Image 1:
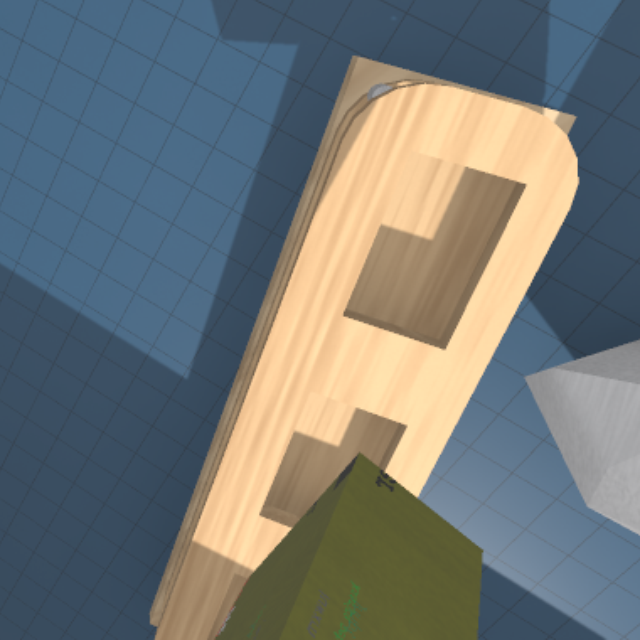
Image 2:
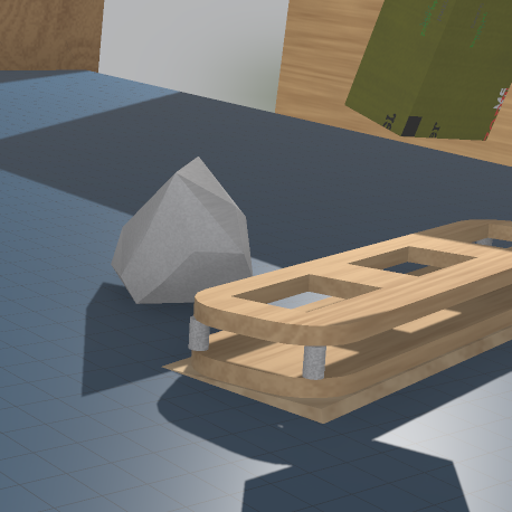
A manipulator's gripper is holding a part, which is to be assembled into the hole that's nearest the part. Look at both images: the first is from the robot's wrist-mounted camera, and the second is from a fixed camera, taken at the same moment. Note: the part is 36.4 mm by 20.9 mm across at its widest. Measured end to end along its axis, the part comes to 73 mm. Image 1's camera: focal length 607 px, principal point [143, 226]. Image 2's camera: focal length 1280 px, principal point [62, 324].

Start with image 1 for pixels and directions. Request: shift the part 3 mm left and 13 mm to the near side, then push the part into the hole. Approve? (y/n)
No. That move goes the wrong way. Swing the part's tail end 17 degrees right and 7 degrees to the far side, pivoting on its tip. Twist it 12 degrees counterclockwise, as seen from its tail end. Shift the part 3 mm left and 13 mm to the far side. Then slide it straight in.
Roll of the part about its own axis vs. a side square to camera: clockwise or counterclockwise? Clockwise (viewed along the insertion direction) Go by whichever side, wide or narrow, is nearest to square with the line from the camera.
Clockwise
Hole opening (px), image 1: [329, 472]
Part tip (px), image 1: [352, 565]
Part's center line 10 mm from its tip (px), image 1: [337, 608]
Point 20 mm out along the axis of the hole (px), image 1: [334, 537]
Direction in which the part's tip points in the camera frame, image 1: [0.51, -0.18, 0.84]
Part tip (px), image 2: [415, 123]
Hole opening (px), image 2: [413, 260]
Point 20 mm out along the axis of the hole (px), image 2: [420, 191]
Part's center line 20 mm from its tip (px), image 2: [445, 52]
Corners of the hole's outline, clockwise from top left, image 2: [346, 263], [409, 246], [478, 257], [418, 276]
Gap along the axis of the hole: 40 mm
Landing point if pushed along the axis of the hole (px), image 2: [402, 268]
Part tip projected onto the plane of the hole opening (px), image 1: [335, 424]
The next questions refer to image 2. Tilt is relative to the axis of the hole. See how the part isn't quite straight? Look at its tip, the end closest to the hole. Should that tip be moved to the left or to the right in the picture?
Right
